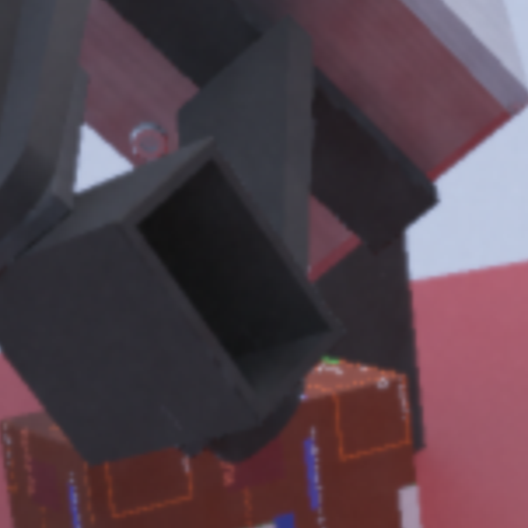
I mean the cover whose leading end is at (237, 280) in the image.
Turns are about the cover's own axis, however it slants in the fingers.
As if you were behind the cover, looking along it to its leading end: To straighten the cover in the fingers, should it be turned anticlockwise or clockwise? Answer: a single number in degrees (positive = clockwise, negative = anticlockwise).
16
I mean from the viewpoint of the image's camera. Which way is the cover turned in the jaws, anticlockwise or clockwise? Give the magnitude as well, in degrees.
Clockwise, 16°
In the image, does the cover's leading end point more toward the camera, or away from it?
Toward
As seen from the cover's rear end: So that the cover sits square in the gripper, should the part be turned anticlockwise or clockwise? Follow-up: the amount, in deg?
Clockwise, 16°
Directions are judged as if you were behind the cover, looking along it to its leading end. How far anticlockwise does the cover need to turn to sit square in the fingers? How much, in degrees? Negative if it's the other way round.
-16
